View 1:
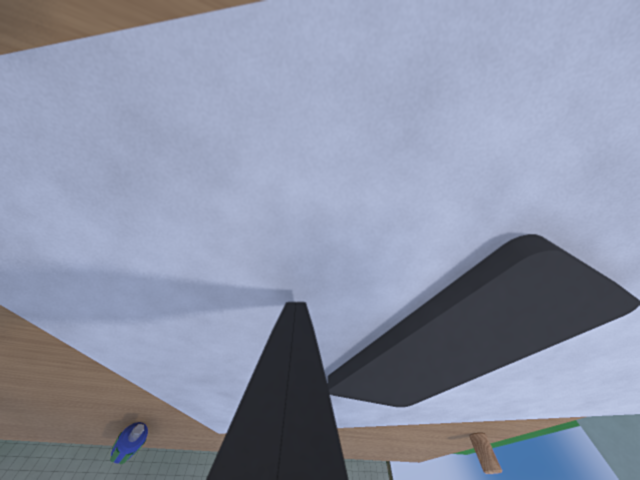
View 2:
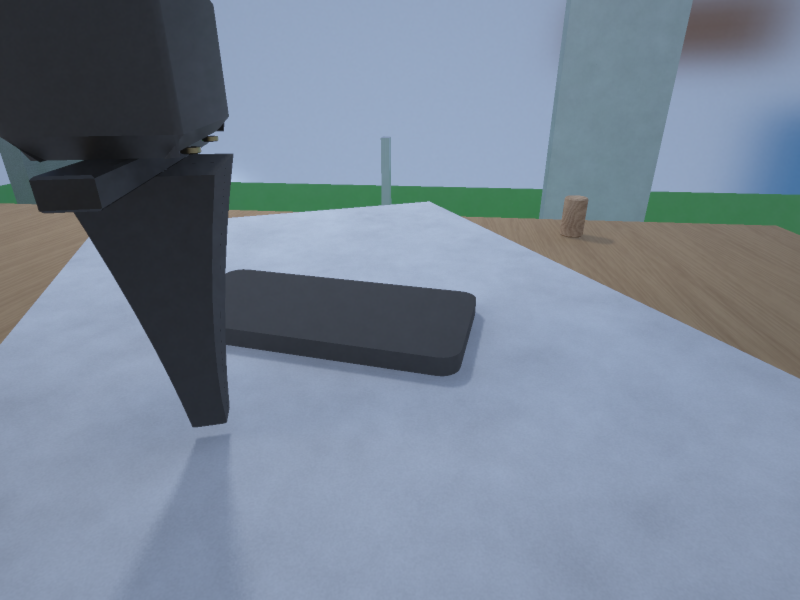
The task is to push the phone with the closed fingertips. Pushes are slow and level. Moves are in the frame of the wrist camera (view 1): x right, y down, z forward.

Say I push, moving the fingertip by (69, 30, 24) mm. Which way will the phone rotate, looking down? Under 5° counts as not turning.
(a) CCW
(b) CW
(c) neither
c
